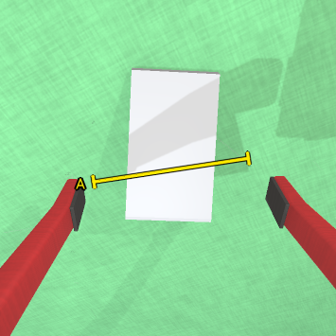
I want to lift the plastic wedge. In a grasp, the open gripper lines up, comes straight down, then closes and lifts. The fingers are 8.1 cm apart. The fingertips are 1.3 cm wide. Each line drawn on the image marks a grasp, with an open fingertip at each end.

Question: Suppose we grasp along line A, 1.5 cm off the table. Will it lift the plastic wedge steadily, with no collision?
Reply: Yes
